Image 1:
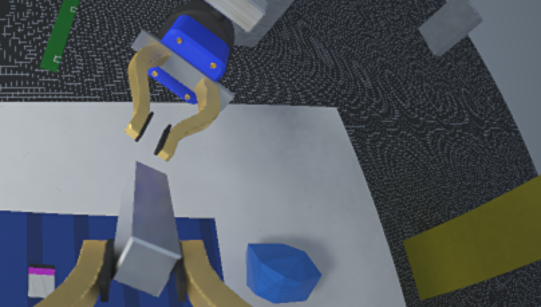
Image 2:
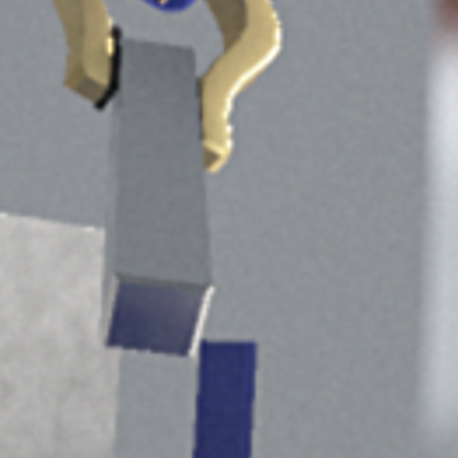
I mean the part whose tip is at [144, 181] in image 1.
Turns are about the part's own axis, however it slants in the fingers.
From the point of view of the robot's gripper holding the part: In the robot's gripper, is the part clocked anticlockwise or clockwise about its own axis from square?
clockwise
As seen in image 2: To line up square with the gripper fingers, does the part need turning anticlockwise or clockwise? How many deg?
clockwise, 25°
